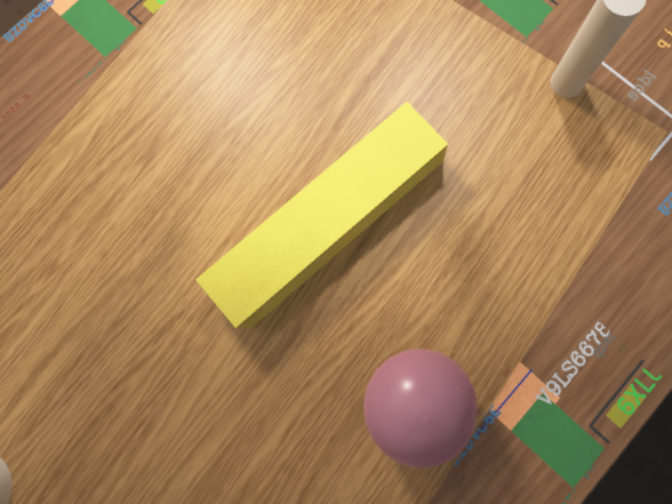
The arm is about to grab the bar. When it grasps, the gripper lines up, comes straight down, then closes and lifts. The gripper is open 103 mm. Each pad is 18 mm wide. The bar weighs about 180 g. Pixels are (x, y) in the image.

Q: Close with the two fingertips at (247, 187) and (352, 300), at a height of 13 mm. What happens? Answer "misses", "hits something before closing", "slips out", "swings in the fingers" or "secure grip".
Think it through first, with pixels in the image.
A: Way in: clear.
The fingers overlap it by 17 mm from their tips.
Width at the pads: 38 mm
Once gripped, the pads press on it head-on.
Weight: about 180 g
Center of mass: (328, 216), 25 mm horizontally from the middle of where it's gripped
The pads can hold that.
Answer: secure grip
